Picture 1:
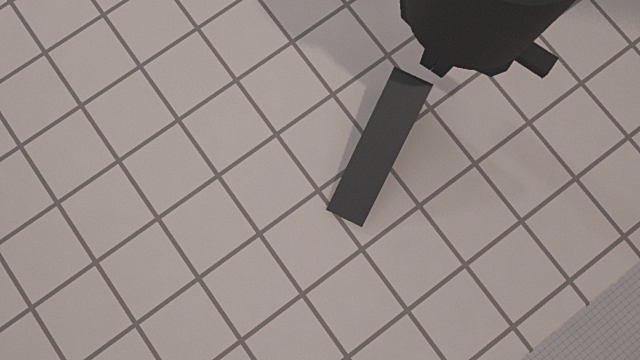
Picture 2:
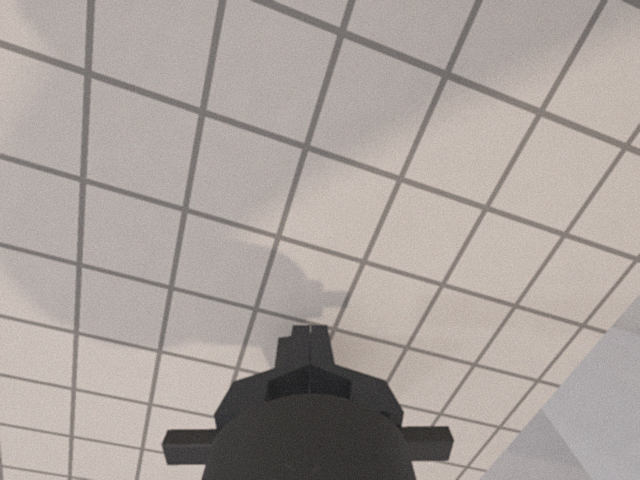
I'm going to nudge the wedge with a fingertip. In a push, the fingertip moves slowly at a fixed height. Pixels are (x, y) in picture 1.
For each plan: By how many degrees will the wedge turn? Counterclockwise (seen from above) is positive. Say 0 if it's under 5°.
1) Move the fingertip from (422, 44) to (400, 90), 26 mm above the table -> 0
